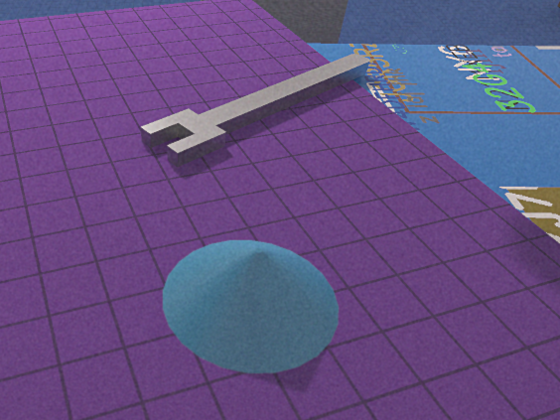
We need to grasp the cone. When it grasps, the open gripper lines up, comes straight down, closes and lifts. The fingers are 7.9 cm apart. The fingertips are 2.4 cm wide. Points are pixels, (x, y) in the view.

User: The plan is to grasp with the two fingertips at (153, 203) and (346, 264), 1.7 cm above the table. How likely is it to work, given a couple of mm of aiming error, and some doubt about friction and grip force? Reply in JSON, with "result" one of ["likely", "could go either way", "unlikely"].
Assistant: {"result": "unlikely"}
